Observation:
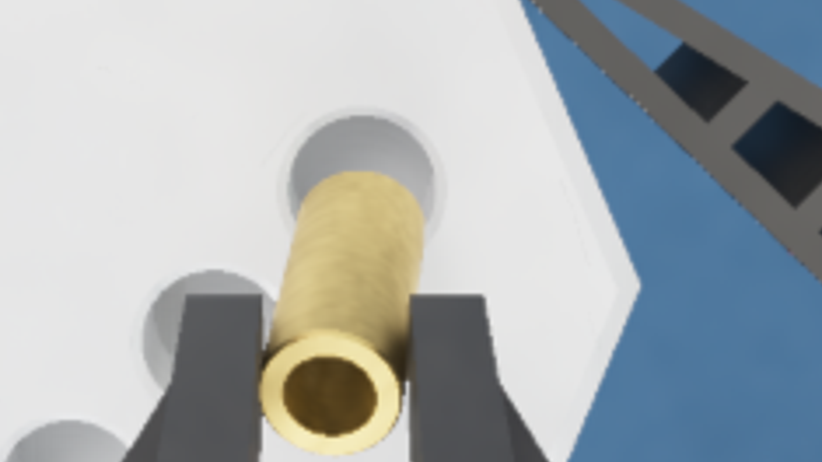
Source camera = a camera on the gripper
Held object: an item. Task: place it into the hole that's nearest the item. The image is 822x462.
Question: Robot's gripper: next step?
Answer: Tilt the item's tail end 5° right and 18° up in the image, pivoting on its tip. Shift the item 0.0022 m up in the image. Then slide it straight in.

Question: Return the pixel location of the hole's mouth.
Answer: [361, 191]

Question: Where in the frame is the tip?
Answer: [361, 228]

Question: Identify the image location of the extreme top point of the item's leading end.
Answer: [359, 170]

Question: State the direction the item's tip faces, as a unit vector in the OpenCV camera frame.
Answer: [0.10, -0.47, 0.88]

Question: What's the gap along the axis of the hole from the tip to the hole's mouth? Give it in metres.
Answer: Hard to tell when looking along the axis: probably 0.0000 to 0.0090 m. A side view would settle it.

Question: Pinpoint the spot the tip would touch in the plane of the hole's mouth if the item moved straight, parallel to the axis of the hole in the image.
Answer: [361, 221]
